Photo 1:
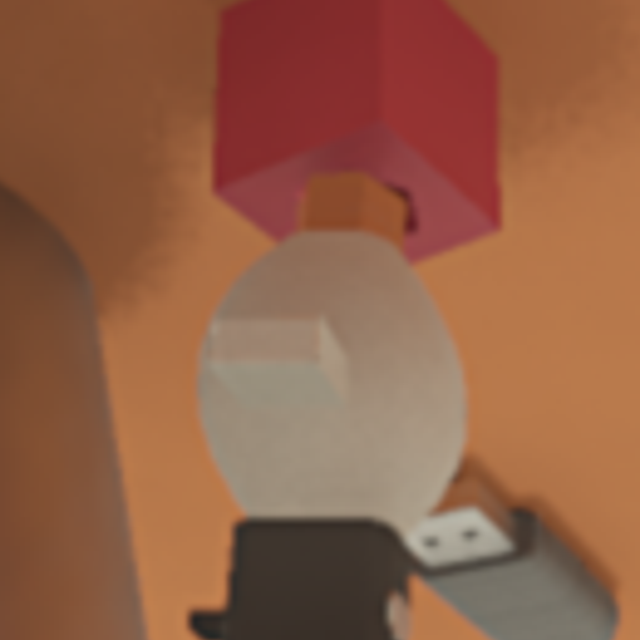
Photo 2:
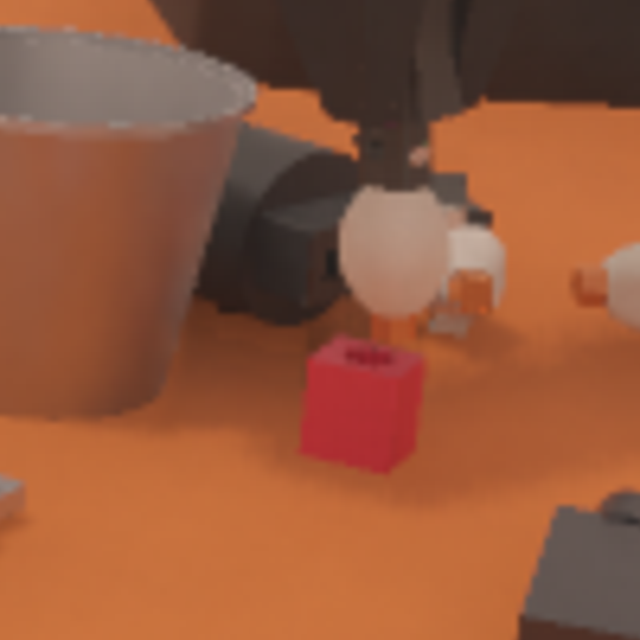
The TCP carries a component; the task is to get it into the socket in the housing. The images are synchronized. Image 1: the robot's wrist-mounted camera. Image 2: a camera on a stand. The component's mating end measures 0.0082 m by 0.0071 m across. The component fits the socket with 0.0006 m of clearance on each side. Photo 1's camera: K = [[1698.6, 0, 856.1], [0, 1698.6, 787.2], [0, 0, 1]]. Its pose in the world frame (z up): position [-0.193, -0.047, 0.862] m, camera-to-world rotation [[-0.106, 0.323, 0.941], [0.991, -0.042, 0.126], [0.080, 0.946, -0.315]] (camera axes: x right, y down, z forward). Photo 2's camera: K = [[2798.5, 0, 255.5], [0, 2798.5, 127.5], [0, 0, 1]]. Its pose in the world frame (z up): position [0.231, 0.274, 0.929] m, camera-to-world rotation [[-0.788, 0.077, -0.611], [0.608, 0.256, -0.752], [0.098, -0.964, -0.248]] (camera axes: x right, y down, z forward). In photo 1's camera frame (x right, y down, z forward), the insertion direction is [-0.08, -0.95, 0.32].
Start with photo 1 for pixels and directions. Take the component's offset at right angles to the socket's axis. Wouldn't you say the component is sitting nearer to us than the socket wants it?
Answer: Yes

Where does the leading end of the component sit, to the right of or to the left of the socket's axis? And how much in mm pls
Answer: Left, 0.6 mm

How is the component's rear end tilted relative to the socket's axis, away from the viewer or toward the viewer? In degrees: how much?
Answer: Away, 5 degrees

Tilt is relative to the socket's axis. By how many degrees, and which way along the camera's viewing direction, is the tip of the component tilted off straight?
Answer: 5° toward the camera

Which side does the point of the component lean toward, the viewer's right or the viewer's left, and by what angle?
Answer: The viewer's right, 3°

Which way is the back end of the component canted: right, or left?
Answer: It's canted left.

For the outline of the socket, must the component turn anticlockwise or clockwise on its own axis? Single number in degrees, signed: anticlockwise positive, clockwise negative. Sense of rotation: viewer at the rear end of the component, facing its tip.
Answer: +23

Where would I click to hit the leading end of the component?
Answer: (352, 200)

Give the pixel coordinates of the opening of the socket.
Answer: (359, 212)

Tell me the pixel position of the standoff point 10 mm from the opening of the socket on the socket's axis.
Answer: (358, 320)

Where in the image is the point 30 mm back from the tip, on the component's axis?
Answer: (322, 570)

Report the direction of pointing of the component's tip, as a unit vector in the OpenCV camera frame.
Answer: [0.00, -0.97, 0.24]

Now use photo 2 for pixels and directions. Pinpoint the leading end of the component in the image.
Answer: (394, 337)

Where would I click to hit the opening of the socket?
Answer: (368, 356)

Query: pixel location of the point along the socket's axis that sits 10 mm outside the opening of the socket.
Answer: (374, 301)

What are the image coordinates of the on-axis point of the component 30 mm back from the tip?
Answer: (394, 170)

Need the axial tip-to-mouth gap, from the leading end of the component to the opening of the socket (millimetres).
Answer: 2.9 mm

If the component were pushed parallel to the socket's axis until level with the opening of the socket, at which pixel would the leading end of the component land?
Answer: (392, 353)

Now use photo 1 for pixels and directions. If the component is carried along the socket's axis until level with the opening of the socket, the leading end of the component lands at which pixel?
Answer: (353, 168)

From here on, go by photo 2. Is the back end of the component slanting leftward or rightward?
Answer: It slants leftward.

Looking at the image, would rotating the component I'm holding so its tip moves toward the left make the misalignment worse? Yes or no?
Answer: No

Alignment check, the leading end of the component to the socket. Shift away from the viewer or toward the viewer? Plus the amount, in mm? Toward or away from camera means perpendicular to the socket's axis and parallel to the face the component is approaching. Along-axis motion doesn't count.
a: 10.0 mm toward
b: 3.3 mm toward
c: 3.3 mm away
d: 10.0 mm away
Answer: b

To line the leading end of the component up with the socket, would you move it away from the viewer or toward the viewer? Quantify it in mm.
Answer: Toward, 3.3 mm
